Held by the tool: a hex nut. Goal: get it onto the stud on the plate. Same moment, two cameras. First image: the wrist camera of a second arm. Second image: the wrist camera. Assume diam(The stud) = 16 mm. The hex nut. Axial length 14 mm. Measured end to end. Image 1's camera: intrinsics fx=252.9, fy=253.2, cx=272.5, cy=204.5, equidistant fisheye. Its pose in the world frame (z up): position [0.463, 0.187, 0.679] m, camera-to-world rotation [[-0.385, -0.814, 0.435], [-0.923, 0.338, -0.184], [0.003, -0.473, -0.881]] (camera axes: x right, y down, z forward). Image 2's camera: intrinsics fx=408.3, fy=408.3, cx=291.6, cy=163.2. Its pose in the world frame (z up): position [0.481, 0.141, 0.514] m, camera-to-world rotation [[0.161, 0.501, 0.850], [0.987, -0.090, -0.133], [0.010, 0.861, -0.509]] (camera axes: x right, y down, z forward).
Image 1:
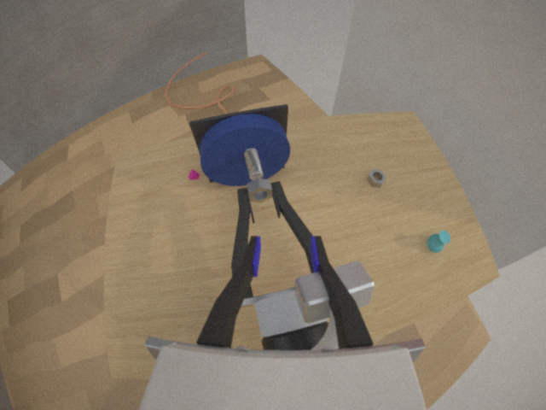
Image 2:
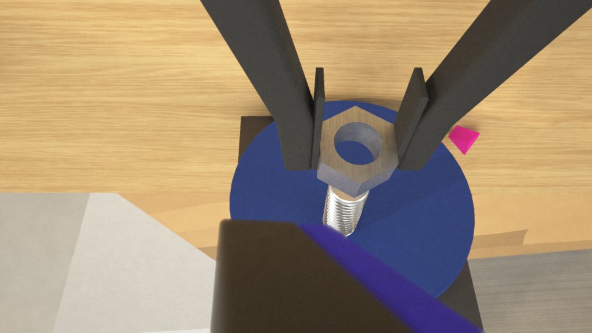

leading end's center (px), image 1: (258, 186)
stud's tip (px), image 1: (256, 176)
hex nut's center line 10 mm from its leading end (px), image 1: (260, 192)
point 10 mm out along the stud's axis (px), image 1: (258, 183)
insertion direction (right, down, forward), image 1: [-0.23, -0.86, 0.46]
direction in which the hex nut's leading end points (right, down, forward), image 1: [-0.20, -0.82, 0.54]
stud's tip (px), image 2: (349, 184)
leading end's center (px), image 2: (351, 160)
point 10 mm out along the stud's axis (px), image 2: (353, 171)
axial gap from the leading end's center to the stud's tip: 10 mm
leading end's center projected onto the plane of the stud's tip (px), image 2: (348, 174)
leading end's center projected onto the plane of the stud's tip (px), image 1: (256, 178)
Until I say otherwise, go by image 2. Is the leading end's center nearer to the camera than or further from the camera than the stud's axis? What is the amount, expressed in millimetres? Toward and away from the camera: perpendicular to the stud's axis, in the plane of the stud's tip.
4 mm further
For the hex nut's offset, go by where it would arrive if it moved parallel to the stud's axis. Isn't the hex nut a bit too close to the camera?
No
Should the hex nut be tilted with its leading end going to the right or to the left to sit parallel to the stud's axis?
right
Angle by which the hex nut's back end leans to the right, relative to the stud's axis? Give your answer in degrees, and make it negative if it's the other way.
3
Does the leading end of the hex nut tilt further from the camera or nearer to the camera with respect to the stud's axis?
further
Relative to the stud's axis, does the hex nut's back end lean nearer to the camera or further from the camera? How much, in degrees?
5 deg nearer
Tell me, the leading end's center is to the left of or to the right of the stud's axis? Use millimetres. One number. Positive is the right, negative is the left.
-1
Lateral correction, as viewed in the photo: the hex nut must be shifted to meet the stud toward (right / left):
Right
